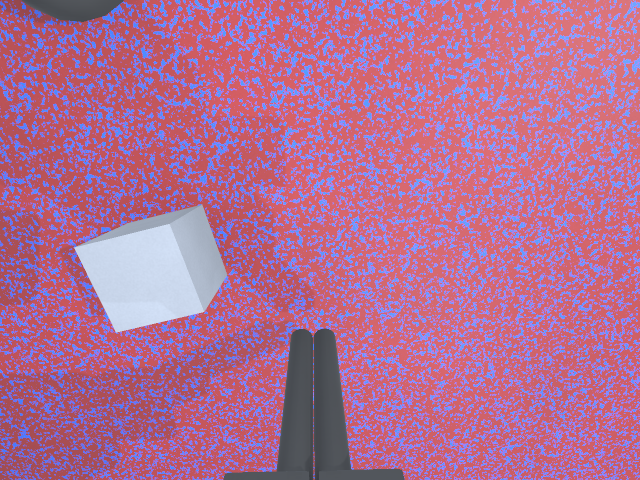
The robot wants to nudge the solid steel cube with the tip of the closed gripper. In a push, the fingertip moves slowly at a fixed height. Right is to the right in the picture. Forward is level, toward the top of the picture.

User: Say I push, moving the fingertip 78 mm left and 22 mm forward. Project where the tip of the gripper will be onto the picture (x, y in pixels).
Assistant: [109, 294]

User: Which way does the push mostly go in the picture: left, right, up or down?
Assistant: left

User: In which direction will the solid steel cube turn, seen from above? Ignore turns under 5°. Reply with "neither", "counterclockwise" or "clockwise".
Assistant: clockwise
